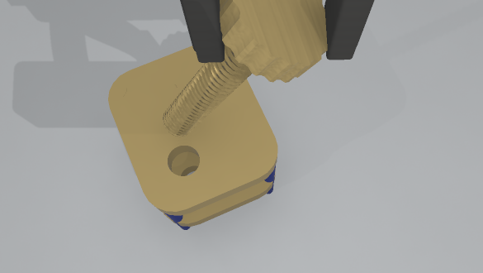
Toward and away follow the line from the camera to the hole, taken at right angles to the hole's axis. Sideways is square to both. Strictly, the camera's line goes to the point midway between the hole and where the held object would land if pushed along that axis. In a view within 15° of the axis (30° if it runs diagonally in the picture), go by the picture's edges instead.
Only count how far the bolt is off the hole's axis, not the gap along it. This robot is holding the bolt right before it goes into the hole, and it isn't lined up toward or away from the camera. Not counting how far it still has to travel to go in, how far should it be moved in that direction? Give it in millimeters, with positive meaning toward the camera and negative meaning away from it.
+12.9 mm
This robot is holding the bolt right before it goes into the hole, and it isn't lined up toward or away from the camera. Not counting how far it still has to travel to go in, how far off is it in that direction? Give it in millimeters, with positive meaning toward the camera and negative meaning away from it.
-12.9 mm
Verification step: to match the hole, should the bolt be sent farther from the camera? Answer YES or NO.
NO
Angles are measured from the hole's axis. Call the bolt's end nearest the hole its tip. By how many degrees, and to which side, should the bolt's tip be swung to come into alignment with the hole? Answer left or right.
28.6 degrees, right
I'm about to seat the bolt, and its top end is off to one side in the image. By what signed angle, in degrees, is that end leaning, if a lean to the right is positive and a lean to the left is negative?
28.6°
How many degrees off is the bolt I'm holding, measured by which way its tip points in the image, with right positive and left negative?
-28.6°
